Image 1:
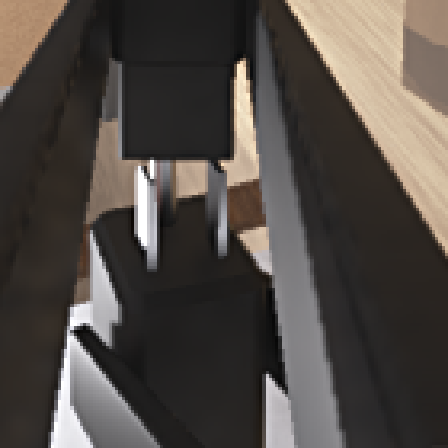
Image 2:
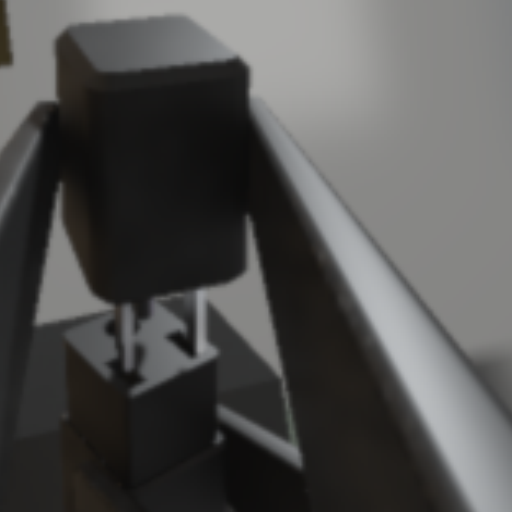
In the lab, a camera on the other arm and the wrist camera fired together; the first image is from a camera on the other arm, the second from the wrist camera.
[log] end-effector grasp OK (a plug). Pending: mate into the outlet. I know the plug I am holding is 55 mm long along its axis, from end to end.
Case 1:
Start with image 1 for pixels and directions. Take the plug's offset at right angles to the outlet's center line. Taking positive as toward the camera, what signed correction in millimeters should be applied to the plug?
-2.8 mm
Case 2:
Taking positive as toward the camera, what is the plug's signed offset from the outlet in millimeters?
+2.8 mm
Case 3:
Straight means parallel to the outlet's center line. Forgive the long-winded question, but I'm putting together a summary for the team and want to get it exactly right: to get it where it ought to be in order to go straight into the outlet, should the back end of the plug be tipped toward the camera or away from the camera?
Away
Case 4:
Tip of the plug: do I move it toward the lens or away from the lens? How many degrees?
Toward the lens, 2°
